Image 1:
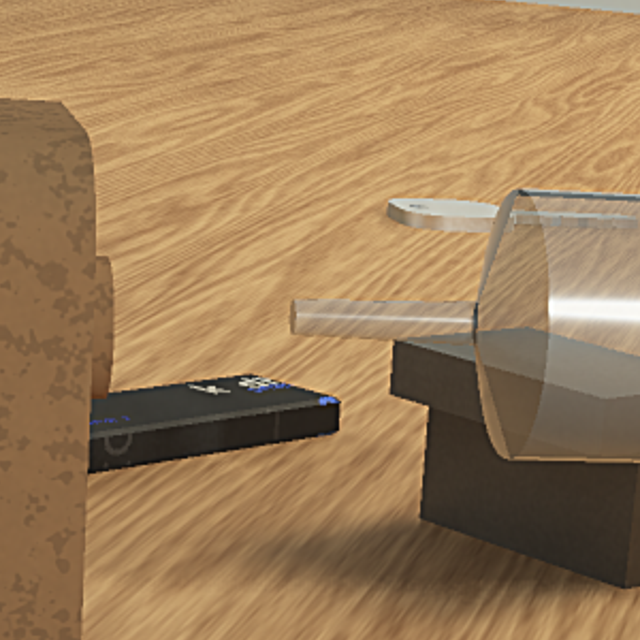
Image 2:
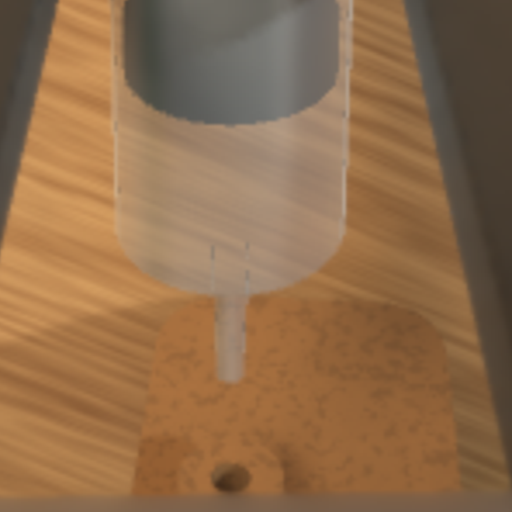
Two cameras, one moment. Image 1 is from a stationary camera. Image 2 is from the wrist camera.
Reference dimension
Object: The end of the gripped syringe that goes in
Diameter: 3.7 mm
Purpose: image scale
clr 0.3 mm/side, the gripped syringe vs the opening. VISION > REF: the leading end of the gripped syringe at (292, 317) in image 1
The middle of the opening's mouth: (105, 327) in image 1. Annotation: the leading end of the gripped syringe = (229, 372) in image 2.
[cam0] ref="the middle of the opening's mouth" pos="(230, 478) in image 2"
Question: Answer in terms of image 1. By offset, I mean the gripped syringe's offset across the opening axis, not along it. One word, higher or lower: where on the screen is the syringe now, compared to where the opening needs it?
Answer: higher
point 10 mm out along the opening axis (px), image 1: (226, 332)
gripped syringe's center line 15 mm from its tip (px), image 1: (466, 323)
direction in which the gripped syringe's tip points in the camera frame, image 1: [-0.97, 0.01, -0.25]
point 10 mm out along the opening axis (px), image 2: (231, 404)
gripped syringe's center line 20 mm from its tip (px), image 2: (230, 211)
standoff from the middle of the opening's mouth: 15.5 mm
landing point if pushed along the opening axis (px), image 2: (229, 489)
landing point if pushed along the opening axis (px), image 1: (106, 309)
